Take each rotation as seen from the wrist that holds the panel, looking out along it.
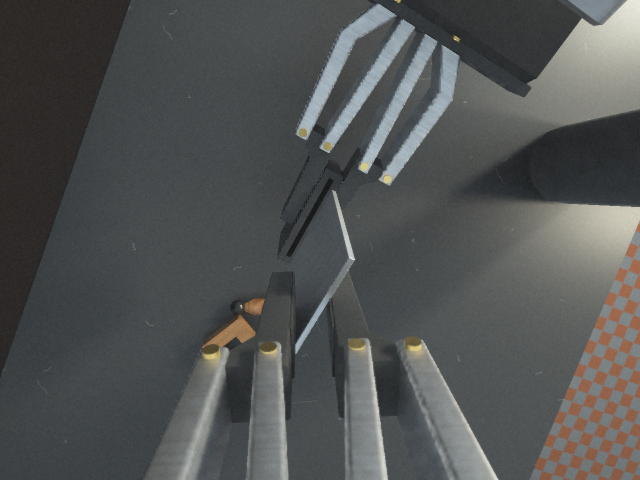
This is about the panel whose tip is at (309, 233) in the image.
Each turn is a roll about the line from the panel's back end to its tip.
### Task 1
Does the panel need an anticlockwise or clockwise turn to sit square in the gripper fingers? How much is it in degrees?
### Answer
anticlockwise, 30 degrees
